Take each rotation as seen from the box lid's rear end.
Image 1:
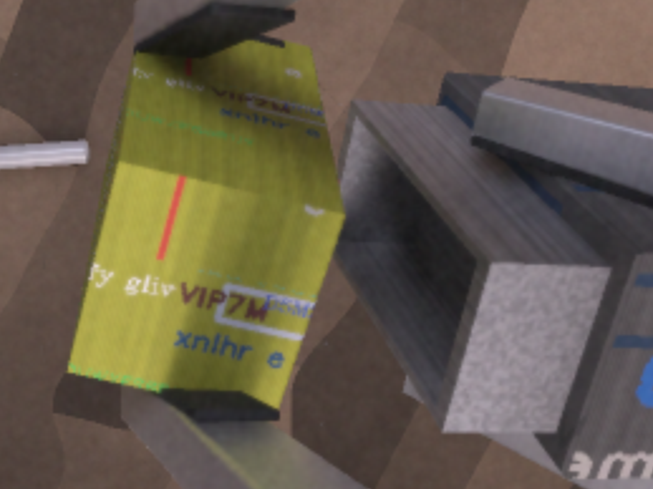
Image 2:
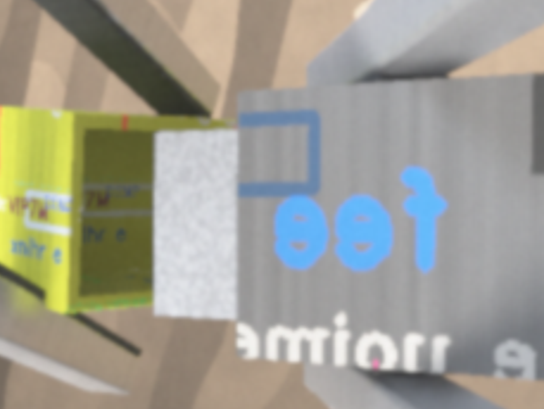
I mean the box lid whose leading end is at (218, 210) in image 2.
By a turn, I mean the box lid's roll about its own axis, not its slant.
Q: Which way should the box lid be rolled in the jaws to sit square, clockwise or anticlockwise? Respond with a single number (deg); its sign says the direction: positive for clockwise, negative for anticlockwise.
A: -27
